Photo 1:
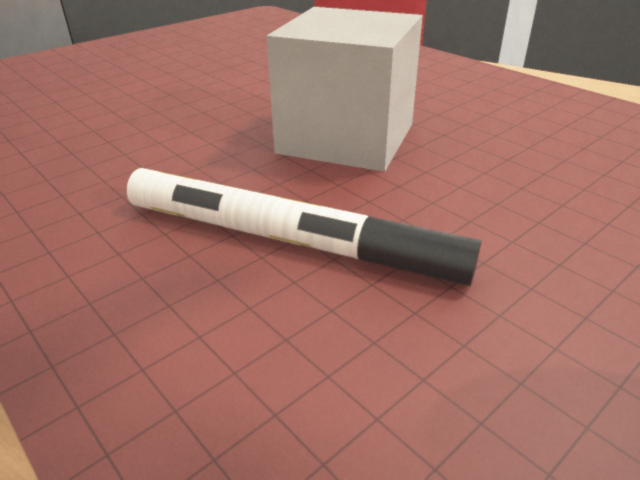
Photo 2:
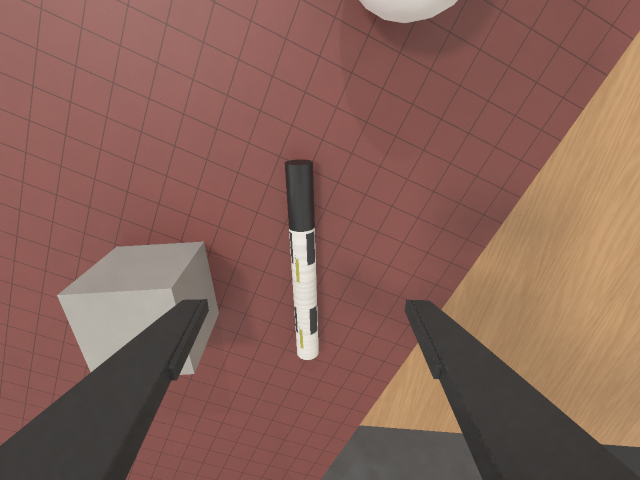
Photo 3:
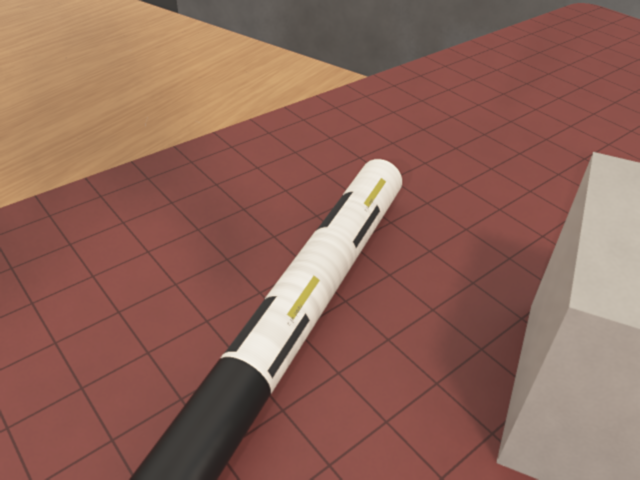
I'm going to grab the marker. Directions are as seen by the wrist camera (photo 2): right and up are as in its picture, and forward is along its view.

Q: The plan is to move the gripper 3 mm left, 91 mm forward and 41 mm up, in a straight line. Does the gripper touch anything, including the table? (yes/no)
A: no
